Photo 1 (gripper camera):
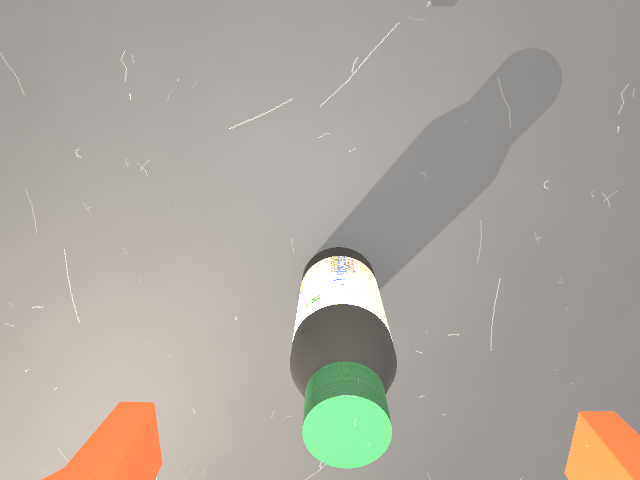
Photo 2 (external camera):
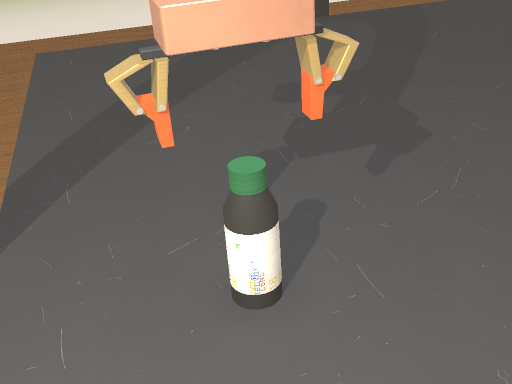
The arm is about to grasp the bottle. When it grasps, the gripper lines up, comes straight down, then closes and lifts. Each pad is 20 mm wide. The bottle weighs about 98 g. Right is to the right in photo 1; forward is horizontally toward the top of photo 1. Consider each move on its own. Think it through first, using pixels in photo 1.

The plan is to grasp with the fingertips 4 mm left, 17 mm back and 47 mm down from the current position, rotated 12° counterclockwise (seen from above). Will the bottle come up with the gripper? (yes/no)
Open fingertips: (207, 402) and (484, 358)
Their height above the table: 93 mm
Way in: clear.
The fingers overlap it by 25 mm from their tips.
Width at the pads: 31 mm
Once gripped, the pads press on it about 25° from head-on.
Weight: about 98 g
Center of mass: (341, 327), 1 mm horizontally from the middle of where it's gripped
The pads can hold that.
Answer: yes

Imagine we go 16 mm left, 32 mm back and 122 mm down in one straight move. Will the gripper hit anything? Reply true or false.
Path of the gripper's tip: (363, 439) to (315, 319)
Height above the table: 140 mm to 18 mm
After 88 mm, the body of the gripper hits the bottle at (391, 434).
Answer: true

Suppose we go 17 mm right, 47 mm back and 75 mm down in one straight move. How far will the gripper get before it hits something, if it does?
Path of the gripper's tip: (363, 439) to (384, 398)
Height above the table: 140 mm to 65 mm
Nothing is in the way.
Answer: All the way
